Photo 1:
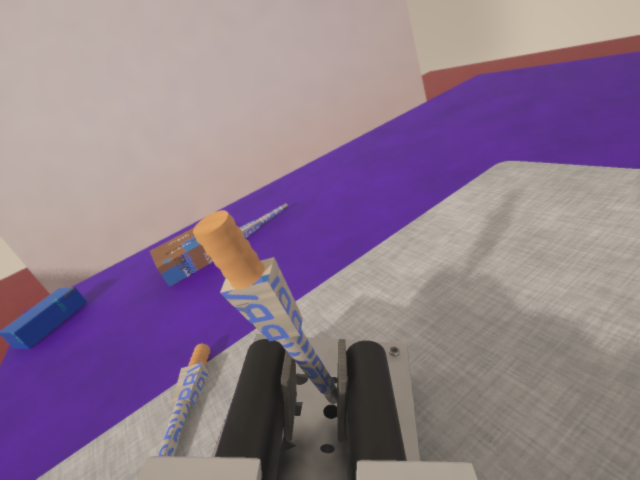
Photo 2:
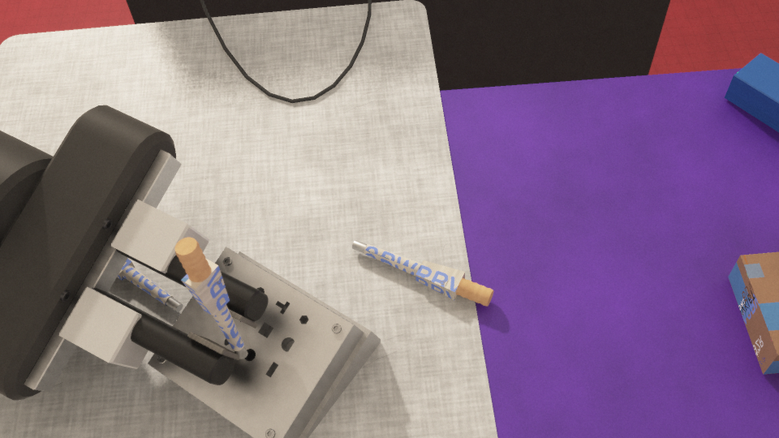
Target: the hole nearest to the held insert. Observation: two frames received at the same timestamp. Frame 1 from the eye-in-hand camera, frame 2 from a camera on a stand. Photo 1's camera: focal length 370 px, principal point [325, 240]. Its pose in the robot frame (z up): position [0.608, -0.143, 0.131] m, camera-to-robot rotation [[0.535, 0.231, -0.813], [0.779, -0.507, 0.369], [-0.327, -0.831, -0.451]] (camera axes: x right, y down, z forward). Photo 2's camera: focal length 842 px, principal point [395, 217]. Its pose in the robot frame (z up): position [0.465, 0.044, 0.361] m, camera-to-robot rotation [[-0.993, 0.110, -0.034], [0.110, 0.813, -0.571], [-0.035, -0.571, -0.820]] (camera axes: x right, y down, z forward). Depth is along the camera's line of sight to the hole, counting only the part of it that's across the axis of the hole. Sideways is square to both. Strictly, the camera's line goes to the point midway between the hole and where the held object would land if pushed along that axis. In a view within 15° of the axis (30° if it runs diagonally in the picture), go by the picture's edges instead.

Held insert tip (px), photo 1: [334, 397]
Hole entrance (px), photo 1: [331, 411]
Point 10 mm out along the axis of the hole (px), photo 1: [330, 391]
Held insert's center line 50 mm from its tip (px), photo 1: [263, 297]
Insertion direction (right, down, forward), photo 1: [0.02, 0.86, 0.51]
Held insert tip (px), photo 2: [242, 354]
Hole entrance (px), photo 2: [249, 354]
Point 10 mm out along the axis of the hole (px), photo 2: [241, 350]
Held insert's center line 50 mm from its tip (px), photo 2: [206, 285]
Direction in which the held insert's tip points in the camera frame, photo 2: [0.14, 0.65, 0.74]
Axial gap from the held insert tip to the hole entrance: 7.2 mm
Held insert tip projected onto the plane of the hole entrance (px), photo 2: [248, 357]
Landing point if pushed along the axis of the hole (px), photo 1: [334, 411]

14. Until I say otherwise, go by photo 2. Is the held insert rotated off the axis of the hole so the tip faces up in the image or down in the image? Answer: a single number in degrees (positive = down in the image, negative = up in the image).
21

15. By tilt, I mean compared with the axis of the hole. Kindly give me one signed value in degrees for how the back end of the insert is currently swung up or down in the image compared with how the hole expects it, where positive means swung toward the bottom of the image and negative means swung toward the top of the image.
-21°

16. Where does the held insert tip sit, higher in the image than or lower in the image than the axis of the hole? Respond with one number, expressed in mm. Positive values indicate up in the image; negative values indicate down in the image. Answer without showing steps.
-1.2

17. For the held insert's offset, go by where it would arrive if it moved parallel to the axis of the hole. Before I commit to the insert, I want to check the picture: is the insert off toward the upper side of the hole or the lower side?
It's off toward the lower side in the picture.

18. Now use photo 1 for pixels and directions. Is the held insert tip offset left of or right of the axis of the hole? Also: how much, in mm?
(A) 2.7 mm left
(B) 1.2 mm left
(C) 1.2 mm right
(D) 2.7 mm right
C

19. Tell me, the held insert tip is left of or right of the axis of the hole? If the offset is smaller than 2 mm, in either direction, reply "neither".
neither
